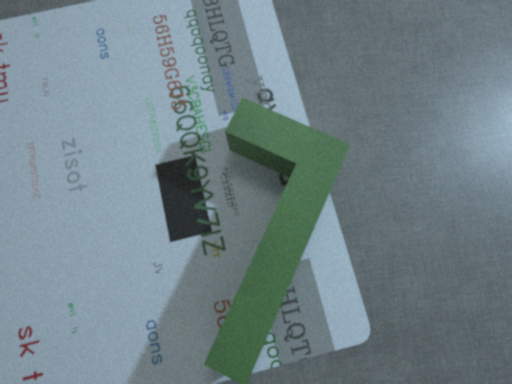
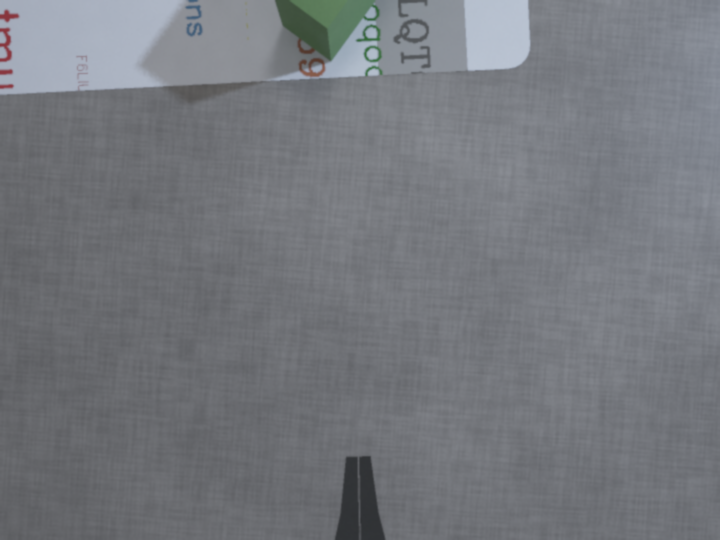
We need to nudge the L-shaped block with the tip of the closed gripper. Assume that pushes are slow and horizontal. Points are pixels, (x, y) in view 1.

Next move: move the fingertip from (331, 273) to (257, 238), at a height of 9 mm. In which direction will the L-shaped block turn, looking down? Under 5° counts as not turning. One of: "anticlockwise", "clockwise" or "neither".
clockwise
